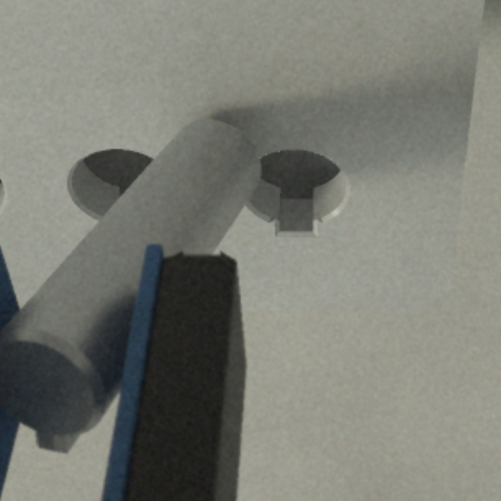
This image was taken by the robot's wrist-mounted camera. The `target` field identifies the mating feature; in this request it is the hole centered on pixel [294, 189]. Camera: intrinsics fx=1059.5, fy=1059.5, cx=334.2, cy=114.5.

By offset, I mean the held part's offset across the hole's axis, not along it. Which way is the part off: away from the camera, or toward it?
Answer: toward
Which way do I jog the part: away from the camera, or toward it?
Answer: away
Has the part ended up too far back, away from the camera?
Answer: No
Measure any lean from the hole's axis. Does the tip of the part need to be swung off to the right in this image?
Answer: No.
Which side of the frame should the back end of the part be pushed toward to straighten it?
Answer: Right
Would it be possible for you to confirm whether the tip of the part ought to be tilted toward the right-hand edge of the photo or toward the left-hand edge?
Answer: It ought to be tilted toward the left-hand edge.
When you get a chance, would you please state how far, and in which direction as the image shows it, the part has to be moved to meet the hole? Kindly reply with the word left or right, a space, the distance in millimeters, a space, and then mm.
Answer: right 11 mm
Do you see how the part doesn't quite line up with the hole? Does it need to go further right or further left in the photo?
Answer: It needs to go further right.
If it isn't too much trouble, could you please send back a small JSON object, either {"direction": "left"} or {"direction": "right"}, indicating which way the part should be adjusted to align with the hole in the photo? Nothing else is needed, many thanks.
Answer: {"direction": "right"}
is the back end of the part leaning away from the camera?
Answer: no
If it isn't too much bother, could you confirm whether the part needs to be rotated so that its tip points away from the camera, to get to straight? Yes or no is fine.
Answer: No
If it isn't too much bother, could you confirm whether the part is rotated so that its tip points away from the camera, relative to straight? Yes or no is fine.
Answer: Yes
